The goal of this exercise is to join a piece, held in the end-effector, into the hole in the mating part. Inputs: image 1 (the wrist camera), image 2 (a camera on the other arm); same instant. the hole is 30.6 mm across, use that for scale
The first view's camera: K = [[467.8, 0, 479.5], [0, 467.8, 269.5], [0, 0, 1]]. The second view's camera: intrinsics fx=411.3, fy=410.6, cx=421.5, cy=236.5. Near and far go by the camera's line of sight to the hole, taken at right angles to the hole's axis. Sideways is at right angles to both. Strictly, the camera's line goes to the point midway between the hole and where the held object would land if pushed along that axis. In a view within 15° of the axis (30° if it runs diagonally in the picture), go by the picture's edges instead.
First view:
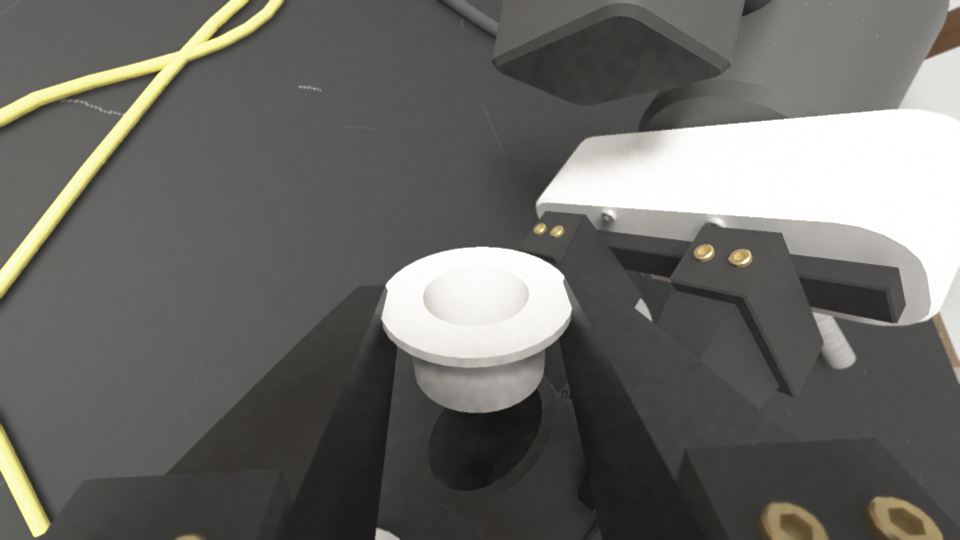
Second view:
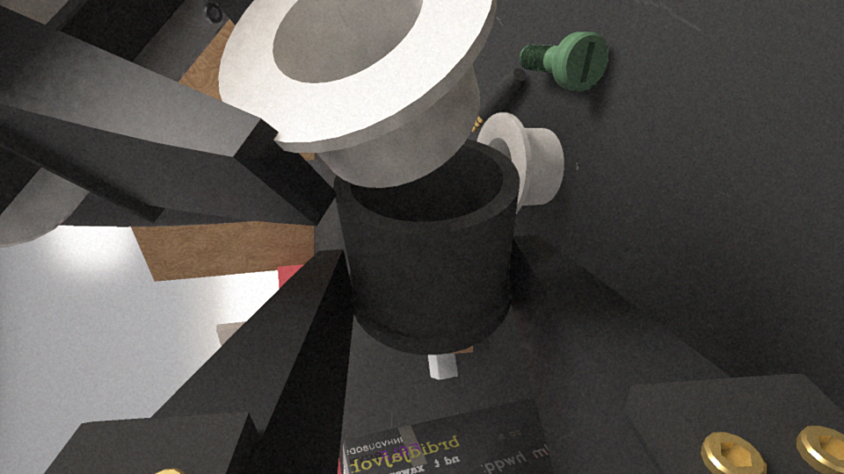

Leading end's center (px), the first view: (479, 362)
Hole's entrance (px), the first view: (482, 425)
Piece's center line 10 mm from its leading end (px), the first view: (477, 325)
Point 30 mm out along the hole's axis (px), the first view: (405, 342)
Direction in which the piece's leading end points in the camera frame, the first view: [0.04, 0.86, 0.52]
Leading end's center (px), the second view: (395, 114)
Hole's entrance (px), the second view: (426, 175)
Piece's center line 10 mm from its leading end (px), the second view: (370, 66)
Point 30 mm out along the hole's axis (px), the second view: (419, 7)
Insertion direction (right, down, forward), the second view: [0.04, 0.77, 0.63]
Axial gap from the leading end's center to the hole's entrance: 0.0164 m
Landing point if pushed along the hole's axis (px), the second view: (402, 198)
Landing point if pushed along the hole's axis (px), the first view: (516, 407)
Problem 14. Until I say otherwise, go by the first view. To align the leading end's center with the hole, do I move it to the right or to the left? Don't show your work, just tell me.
Left
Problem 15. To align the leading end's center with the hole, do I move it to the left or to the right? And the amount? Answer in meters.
0.0085 m left
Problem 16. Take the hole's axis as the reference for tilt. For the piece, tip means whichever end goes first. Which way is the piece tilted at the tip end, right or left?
Left
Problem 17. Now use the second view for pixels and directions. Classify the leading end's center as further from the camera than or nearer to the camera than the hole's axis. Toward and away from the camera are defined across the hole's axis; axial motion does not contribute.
Nearer
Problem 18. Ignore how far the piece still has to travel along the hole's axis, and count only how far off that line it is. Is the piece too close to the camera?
Yes.
